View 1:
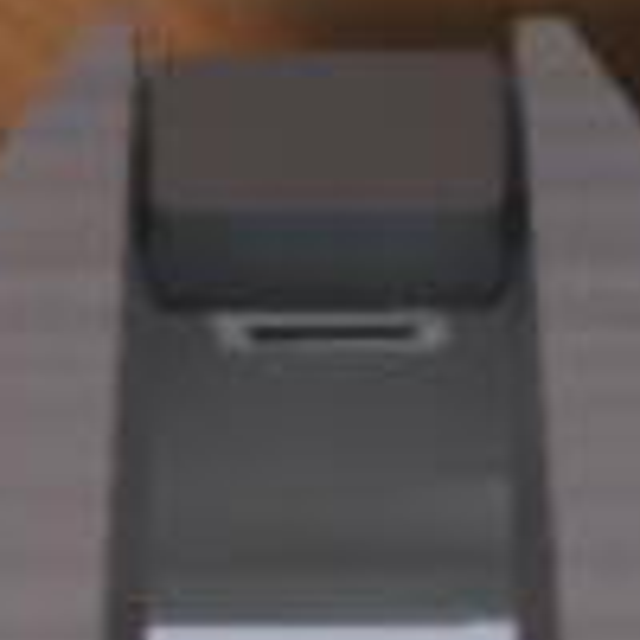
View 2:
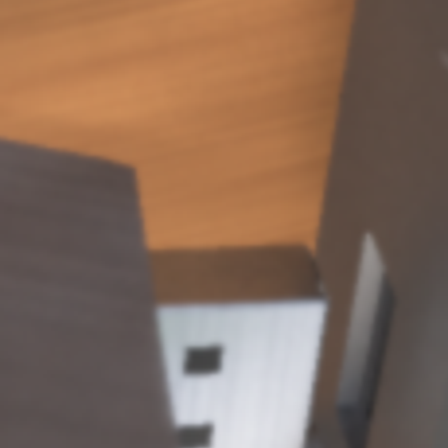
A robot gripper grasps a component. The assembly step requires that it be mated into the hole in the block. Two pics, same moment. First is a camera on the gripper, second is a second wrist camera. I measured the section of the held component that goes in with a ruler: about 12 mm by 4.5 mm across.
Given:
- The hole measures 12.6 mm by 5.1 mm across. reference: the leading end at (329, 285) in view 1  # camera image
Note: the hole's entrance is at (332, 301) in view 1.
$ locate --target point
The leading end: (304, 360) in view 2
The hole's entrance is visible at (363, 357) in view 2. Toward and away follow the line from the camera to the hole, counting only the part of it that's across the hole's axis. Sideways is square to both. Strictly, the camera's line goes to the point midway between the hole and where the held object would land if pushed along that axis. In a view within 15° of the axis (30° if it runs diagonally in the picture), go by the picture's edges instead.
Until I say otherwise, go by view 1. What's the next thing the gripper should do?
It's lined up and straight, so guide it straight in.
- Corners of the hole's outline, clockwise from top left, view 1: (214, 255), (449, 253), (451, 346), (214, 349)
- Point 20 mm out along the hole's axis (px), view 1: (332, 213)
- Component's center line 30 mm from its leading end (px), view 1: (326, 136)
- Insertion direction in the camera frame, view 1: [0.02, 0.35, 0.94]
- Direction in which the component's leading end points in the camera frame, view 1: [0.02, 0.35, 0.94]
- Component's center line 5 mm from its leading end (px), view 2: (204, 366)
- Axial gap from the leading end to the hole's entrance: 2.9 mm
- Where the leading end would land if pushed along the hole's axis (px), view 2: (361, 356)
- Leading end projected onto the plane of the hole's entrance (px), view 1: (329, 296)
